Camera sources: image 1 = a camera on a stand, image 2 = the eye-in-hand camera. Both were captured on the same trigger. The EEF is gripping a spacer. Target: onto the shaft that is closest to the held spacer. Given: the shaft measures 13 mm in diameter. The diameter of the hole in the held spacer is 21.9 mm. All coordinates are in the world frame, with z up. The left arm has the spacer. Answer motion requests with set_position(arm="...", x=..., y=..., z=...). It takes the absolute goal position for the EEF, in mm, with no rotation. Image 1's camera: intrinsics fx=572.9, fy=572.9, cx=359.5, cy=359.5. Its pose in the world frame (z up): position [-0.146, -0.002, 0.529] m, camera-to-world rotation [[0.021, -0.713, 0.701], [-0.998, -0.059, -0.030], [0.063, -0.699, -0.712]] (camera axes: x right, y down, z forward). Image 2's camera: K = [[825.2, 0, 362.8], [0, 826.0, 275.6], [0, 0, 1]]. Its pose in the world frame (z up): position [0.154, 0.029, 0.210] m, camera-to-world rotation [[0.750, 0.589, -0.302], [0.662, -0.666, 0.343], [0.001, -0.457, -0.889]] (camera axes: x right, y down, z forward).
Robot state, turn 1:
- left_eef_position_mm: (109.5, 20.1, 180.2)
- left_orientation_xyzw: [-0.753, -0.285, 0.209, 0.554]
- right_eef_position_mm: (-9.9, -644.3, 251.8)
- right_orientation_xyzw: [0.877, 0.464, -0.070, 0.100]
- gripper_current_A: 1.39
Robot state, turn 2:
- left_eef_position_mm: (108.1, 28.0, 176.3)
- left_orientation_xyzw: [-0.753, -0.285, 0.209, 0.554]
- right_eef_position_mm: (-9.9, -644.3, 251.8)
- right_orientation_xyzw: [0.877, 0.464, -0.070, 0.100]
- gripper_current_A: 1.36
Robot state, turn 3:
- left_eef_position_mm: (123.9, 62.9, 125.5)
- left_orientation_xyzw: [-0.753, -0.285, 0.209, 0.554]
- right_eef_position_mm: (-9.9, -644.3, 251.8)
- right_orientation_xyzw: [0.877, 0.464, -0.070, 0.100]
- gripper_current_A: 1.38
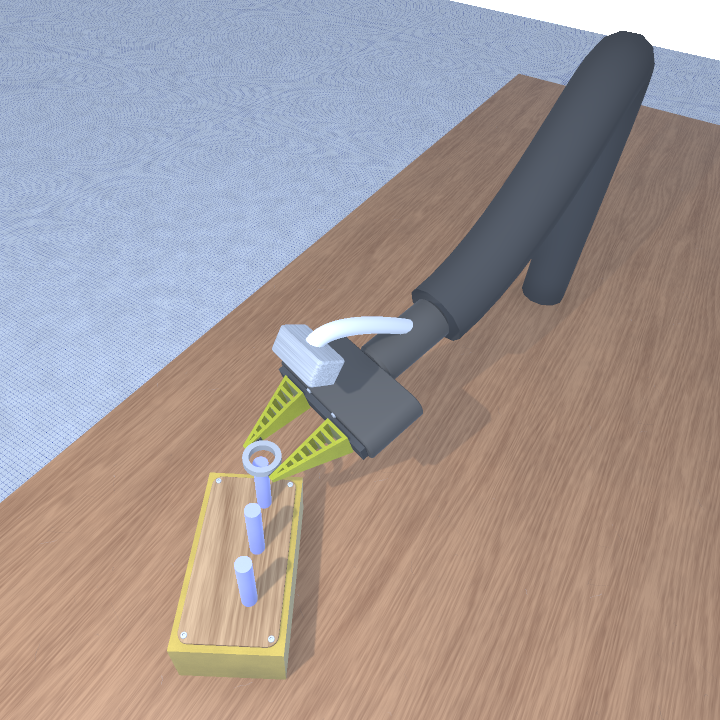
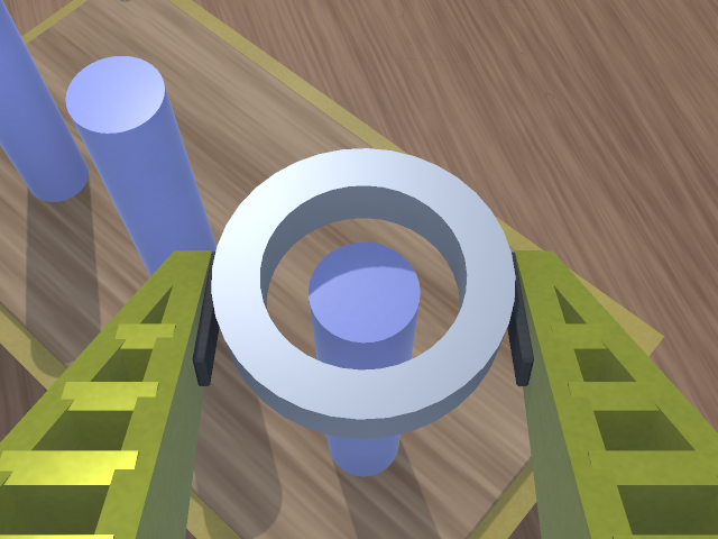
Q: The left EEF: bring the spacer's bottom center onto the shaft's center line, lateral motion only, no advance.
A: set_position(arm="left", x=122.7, y=64.5, z=125.5)
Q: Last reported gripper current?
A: 1.38 A
